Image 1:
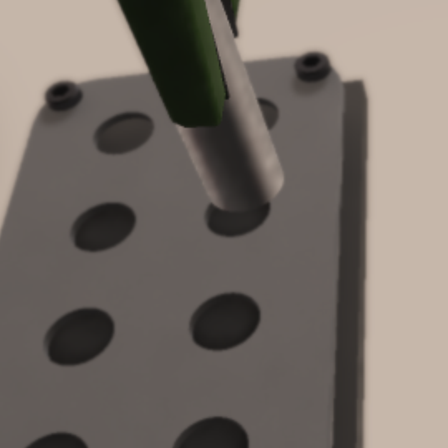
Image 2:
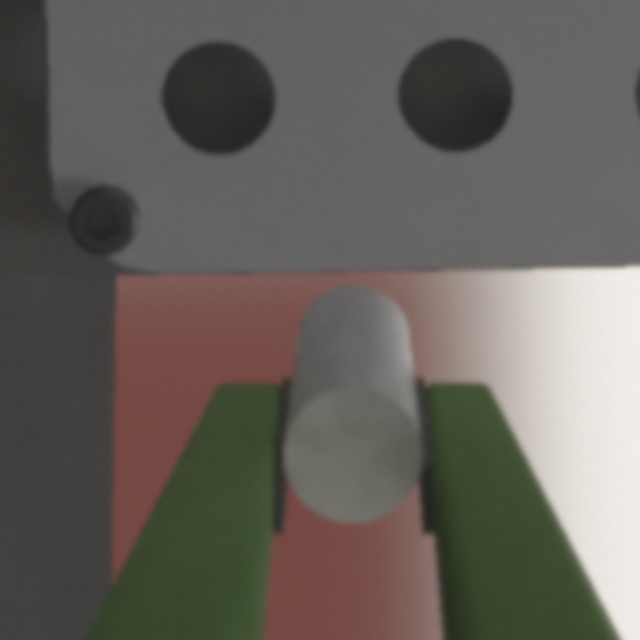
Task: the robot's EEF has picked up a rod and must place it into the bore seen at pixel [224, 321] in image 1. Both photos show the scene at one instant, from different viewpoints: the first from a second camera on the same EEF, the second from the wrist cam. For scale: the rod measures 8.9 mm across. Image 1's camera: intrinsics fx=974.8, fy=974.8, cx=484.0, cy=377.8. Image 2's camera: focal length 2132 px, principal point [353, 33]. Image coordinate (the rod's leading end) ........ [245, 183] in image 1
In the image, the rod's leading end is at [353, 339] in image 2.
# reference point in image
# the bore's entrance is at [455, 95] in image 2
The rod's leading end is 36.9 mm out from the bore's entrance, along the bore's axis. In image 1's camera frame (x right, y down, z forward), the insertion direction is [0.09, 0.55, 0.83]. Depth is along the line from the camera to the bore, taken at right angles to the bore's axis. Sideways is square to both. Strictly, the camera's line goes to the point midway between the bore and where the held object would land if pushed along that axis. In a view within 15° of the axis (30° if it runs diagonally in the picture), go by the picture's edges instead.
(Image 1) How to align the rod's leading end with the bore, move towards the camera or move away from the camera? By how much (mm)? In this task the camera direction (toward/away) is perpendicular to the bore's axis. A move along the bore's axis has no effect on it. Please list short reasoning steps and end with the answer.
Leading end at [245, 183], bore at [224, 321]
Gap along the axis ≈ 36.9 mm
Pushed straight in, it lands at [320, 364]
Its miss has a component of 78.6 px towards the camera
Scale that way ≈ 5.16 px/mm
Offset = 78.6 / 5.16 = 15.2 mm
Final answer: 15.2 mm away
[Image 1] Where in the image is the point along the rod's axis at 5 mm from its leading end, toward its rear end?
[232, 150]
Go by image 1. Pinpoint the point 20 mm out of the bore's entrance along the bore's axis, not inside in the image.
[178, 232]
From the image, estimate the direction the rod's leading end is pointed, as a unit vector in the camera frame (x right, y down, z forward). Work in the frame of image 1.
[0.09, 0.55, 0.83]
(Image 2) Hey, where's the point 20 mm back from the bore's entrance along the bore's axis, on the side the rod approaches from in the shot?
[466, 121]
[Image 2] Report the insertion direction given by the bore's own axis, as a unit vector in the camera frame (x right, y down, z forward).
[0.00, -0.08, 1.00]
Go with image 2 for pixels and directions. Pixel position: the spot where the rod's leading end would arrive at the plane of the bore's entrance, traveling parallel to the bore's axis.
[353, 253]
